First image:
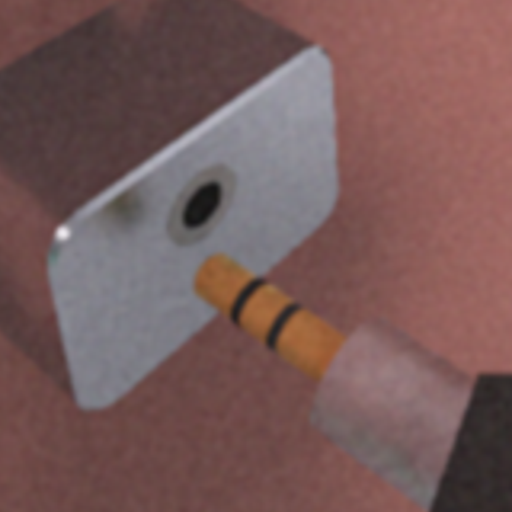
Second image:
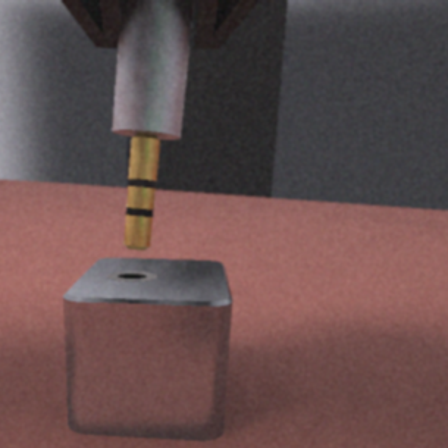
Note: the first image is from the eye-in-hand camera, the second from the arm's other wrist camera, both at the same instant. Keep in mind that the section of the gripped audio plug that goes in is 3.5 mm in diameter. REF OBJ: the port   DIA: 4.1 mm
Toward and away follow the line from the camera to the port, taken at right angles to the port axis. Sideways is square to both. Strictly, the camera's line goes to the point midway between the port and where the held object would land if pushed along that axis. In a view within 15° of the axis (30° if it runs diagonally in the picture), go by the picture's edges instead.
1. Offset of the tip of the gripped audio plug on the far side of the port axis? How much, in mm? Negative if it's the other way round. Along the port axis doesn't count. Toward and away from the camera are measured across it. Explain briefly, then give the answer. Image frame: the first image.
The first image: tip at [205, 270], port at [202, 205]
The second image: tip at [136, 249], port at [132, 276]
Let g be the gap along the axis, d the offset away from the first image's camera, and s the offset downward in the first image
s ≈ 3.6 mm
In the first image it looks 3.1 mm out along the axis: 0.82 g + 0.57 d - 0.01 s = 3.1
In the second image it looks 0.6 mm across the axis (right is positive): 0.93 d + 0.36 s = 0.6
Solving: g = 4.3 mm, d = -0.7 mm
So: -0.7

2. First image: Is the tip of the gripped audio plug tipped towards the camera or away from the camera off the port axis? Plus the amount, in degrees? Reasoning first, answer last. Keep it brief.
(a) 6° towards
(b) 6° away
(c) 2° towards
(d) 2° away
If it were straight, the gripped audio plug would be seen about 57° from end-on
It's seen about 63° from end-on
Its tail end leans 63 - 57 = 6° away from the camera, so its tip points towards the camera
So: a

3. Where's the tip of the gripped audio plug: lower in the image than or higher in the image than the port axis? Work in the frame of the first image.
Lower
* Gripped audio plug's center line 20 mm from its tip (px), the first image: [418, 420]
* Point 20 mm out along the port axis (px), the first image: [391, 343]
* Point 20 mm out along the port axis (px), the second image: [132, 120]
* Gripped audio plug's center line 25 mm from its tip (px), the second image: [154, 35]
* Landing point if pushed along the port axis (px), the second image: [136, 282]
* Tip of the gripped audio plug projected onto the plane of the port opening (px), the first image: [167, 241]
